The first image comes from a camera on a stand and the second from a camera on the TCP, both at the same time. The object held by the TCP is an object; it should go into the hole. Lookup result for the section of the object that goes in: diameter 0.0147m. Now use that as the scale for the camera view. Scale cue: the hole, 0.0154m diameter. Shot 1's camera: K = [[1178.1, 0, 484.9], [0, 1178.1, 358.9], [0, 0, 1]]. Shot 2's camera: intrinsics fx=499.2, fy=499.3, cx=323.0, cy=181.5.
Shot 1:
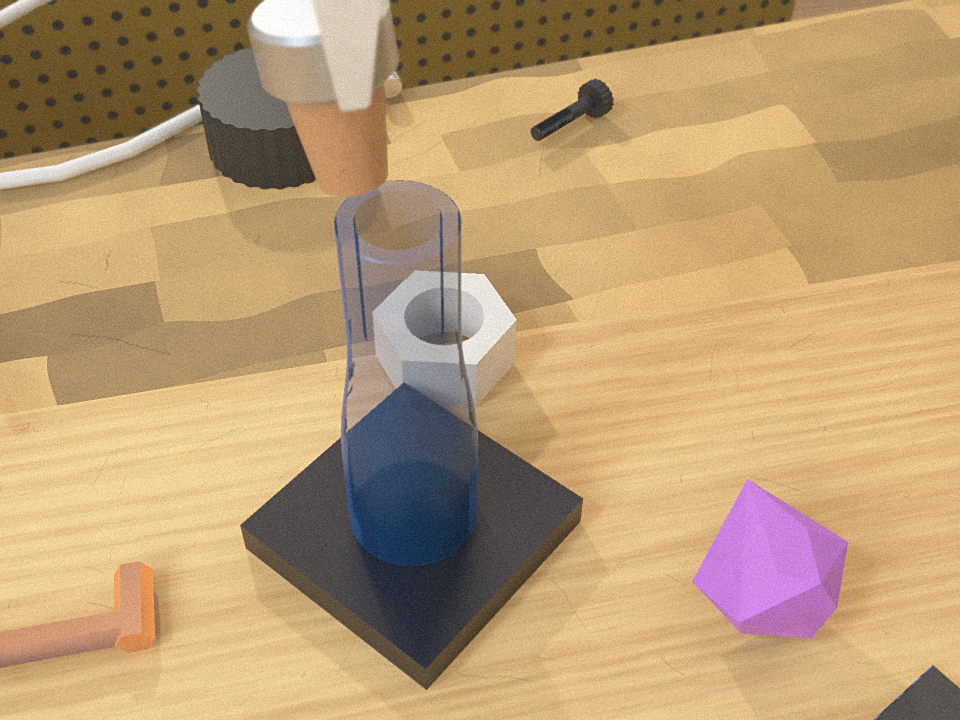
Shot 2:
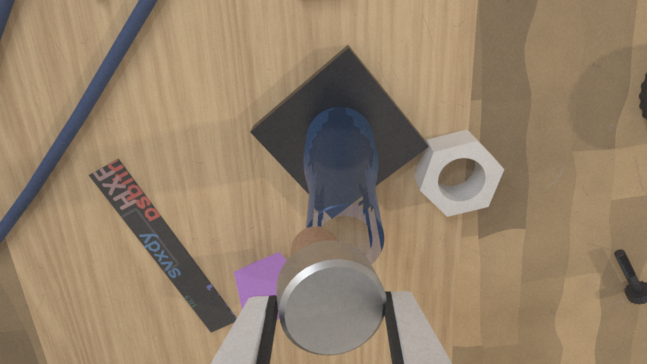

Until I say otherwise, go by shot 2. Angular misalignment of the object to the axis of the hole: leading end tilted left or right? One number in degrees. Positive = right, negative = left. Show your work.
Leading end at [314, 247]
20 mm back along its center line: [327, 289]
If it were straight, that would be at [311, 298]
The difference has a component of 16.1 px right
At about 4.94 px/mm, that's 16.1 / 4.94 = 3.3 mm
Its rear end leans asin(3.3 / 20) = 9° that way, so its leading end points left
Answer: -9

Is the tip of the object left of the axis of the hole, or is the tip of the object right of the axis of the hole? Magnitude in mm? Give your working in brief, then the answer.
Leading end at [314, 247], hole at [344, 240]
Gap along the axis ≈ 16.4 mm
Pushed straight in, it lands at [316, 216]
Its miss has a component of 28.2 px left
Scale that way ≈ 3.67 px/mm
Offset = 28.2 / 3.67 = 7.7 mm
Answer: Left, 7.7 mm

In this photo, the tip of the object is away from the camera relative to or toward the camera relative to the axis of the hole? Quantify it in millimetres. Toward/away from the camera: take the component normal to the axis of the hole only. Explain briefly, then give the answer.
Shot 2: leading end at [314, 247], hole at [344, 240]
Shot 1: leading end at [353, 177], hole at [397, 219]
Let g be the gap along the axis, d the offset away from shot 2's camera, and s the offset to the right in shot 2
s ≈ -7.7 mm
In shot 2 it looks 1.4 mm out along the axis: 0.5 g + 0.87 d + 0.05 s = 1.4
In shot 1 it looks 6.8 mm out along the axis: 0.75 g + 0.07 d + 0.66 s = 6.8
Solving: g = 16.5 mm, d = -7.5 mm
Answer: Toward, 7.5 mm

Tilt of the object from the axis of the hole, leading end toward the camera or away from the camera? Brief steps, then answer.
If it were straight, the object would be seen about 31° from end-on
It's seen about 26° from end-on
Its rear end leans 31 - 26 = 5° toward the camera, so its leading end points away from the camera
Answer: Away
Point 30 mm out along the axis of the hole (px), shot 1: [389, 72]
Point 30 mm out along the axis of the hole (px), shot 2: [347, 309]
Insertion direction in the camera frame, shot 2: [0.01, -0.39, 0.92]
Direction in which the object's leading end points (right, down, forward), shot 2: [-0.15, -0.30, 0.94]
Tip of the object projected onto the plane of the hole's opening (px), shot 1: [360, 254]
